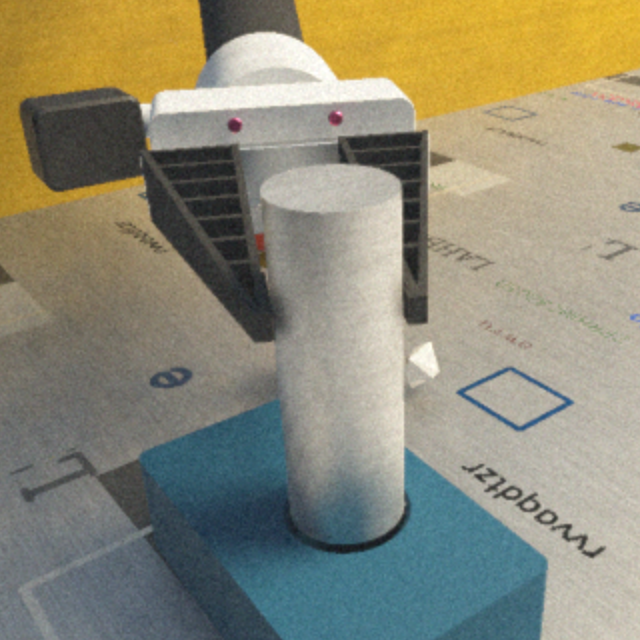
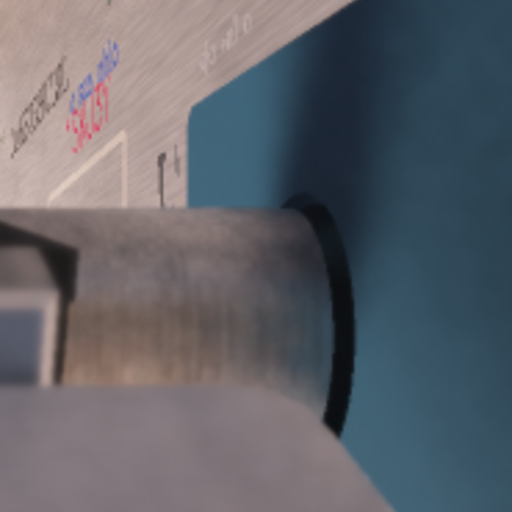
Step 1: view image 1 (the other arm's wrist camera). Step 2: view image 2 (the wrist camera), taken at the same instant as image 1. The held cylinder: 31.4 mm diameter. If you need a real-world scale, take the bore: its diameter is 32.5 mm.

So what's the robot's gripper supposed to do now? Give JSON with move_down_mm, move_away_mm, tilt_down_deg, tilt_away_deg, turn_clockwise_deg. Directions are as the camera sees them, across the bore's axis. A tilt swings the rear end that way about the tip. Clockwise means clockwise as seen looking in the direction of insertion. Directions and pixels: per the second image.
{"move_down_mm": 0.0, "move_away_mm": -0.2, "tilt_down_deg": 0, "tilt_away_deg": 0, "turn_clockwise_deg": 0}
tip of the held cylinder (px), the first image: (347, 504)
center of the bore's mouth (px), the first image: (347, 508)
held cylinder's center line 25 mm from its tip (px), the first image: (343, 430)
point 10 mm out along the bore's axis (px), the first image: (345, 480)
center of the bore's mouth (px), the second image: (299, 334)
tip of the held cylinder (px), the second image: (285, 334)
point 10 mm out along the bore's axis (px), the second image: (218, 334)
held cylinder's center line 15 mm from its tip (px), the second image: (164, 333)
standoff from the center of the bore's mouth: 1.6 mm
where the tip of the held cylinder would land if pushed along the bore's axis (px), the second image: (298, 334)
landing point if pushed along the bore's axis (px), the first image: (347, 509)
